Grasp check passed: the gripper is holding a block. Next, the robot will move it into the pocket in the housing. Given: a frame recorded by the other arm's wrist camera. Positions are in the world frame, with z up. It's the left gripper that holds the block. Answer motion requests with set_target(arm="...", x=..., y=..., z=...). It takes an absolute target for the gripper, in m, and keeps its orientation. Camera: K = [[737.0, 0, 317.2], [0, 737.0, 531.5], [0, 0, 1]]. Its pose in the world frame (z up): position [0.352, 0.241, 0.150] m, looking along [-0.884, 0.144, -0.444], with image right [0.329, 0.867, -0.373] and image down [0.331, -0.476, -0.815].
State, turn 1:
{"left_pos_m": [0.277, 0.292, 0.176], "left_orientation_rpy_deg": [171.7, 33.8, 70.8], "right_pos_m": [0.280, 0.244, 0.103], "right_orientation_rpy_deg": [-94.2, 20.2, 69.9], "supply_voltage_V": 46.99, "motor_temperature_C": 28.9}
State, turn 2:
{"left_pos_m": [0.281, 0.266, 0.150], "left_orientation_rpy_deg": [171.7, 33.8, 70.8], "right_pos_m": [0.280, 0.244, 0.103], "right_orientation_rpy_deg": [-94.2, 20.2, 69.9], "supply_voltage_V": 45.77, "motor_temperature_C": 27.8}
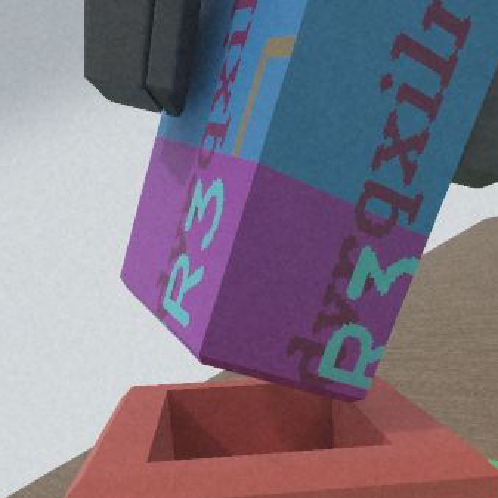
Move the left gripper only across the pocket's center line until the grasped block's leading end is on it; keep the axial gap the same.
set_target(arm="left", x=0.282, y=0.268, z=0.149)
